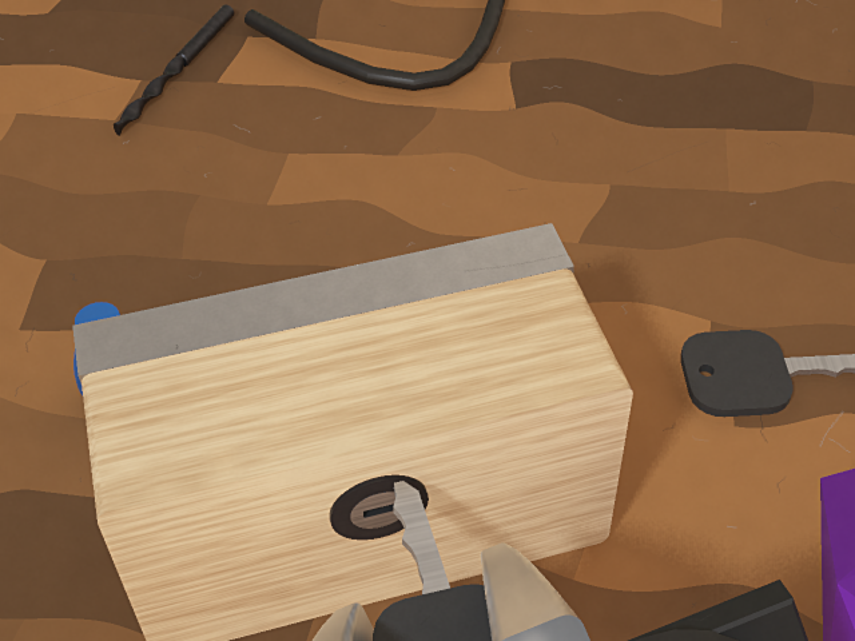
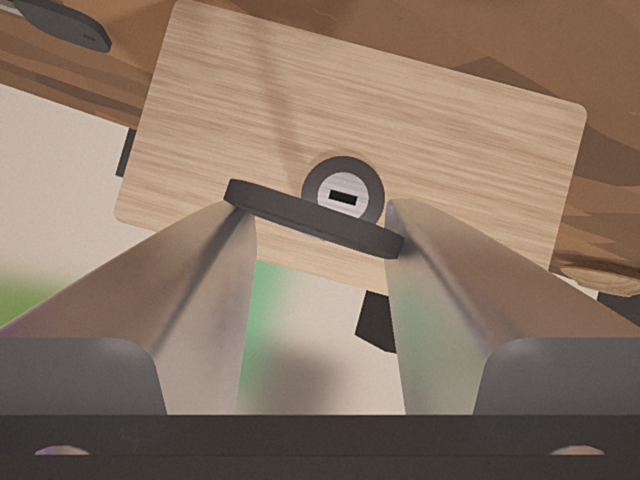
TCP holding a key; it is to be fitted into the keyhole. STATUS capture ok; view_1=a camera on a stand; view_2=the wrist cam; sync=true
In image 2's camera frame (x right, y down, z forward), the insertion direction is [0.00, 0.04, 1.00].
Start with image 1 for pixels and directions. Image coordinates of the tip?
[398, 484]
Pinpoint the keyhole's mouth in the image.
[379, 510]
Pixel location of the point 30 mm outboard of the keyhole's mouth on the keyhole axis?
[419, 640]
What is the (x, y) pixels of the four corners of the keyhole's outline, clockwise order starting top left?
[363, 511], [396, 503], [396, 509], [363, 517]
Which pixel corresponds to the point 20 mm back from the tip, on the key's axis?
[425, 570]
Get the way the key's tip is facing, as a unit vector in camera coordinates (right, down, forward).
[-0.27, -0.71, 0.65]
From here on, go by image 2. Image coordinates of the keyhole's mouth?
[342, 197]
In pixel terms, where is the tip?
[316, 235]
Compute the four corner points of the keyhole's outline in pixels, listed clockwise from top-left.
[330, 189], [358, 196], [355, 206], [327, 198]
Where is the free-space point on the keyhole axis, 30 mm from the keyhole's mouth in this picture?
[351, 175]
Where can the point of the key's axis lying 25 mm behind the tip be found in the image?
[315, 228]
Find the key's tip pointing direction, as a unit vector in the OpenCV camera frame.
[0.00, 0.04, 1.00]
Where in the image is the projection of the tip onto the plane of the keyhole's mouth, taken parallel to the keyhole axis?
[316, 236]
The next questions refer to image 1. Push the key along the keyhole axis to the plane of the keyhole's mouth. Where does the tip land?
[395, 475]
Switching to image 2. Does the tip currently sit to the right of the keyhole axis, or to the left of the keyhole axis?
Left
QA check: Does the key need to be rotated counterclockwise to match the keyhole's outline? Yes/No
Yes
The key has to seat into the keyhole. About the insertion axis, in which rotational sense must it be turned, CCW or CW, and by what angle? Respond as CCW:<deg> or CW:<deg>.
CCW:3.5
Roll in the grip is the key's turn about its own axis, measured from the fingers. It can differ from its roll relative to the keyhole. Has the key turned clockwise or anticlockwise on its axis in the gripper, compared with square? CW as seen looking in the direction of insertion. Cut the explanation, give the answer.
Clockwise
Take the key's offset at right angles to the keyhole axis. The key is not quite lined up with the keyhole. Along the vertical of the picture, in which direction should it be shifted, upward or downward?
Upward
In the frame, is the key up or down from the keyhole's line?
It's down from the line in the frame.
